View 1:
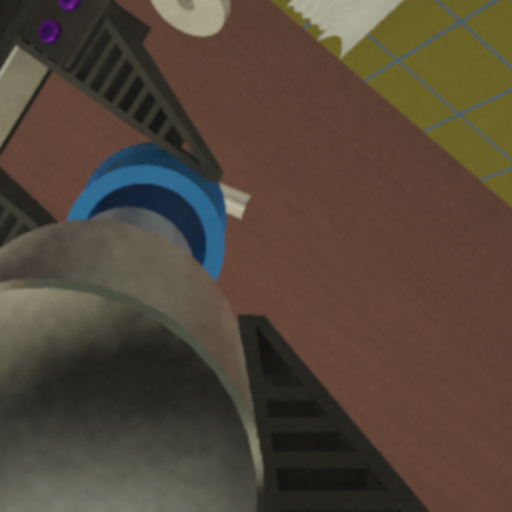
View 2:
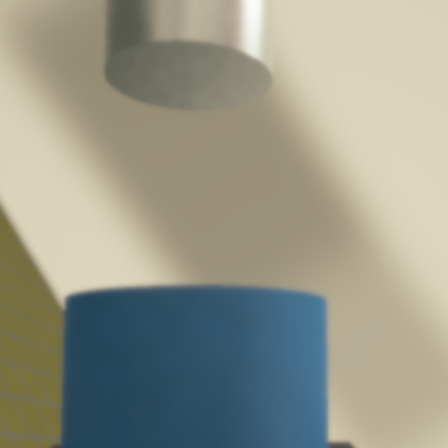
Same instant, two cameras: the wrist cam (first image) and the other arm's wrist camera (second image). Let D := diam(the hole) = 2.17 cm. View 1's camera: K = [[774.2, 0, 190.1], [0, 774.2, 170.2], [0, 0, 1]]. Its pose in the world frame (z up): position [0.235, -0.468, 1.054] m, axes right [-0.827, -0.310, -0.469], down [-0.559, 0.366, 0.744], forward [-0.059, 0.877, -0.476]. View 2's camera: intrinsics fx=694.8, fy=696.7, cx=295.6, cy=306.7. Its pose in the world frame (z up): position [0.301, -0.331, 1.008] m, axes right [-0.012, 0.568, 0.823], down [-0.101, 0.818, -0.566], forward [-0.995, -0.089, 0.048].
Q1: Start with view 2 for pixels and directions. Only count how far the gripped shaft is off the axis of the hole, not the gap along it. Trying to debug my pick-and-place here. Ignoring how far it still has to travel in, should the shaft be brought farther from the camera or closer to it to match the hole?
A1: Farther
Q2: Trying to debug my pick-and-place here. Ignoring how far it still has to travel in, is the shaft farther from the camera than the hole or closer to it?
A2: Closer
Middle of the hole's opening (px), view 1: (143,245)
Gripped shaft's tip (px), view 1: (128,271)
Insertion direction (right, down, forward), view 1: [0.01, -0.11, 0.99]
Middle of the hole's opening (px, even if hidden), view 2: (199,301)
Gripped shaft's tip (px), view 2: (189,79)
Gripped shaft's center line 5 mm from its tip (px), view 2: (189,36)
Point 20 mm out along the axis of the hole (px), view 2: (200,123)
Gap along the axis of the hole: 24.6 mm
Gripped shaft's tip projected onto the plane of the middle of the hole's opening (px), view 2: (187,300)
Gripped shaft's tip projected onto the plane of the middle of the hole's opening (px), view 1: (141,236)
